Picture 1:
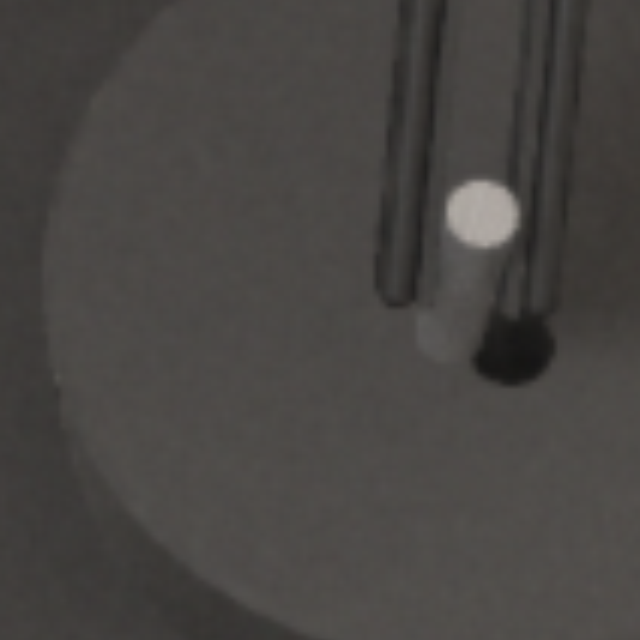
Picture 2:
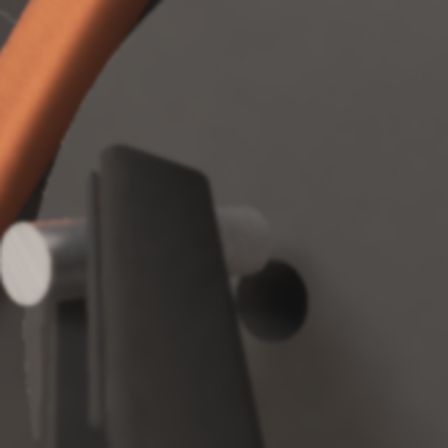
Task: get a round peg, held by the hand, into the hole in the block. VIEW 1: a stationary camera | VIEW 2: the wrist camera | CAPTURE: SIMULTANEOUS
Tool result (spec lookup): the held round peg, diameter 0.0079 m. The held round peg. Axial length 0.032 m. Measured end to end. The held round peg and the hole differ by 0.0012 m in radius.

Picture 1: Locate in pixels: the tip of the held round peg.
(449, 332)

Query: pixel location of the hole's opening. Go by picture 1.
(511, 347)

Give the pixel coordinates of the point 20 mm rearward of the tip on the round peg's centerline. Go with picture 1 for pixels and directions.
(469, 260)

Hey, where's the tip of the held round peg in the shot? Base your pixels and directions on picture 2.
(244, 240)

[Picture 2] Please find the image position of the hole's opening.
(270, 300)

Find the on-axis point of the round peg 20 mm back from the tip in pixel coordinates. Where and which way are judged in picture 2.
(117, 254)

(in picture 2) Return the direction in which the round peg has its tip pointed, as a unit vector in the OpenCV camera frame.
[0.75, -0.02, 0.66]

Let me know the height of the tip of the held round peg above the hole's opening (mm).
8.9

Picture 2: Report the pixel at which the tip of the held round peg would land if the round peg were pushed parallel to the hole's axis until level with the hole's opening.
(284, 240)

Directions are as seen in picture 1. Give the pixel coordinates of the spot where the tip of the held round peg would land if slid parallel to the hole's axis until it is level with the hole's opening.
(451, 368)

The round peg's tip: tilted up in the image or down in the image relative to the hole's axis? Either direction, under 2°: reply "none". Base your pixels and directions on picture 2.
Up

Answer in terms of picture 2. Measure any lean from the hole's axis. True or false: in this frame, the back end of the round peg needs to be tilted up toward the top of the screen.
True

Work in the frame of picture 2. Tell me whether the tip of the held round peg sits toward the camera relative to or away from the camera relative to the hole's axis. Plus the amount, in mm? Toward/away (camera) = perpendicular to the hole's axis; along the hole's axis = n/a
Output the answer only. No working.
2.4 mm toward

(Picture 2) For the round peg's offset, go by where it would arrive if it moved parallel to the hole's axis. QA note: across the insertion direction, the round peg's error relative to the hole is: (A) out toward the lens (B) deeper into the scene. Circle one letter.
A

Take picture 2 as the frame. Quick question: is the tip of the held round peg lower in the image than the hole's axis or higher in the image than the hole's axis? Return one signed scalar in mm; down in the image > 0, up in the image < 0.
-7.2

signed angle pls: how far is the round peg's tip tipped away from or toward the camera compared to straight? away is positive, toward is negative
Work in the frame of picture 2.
-9°

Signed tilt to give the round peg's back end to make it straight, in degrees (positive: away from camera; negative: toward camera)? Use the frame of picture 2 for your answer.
-9°
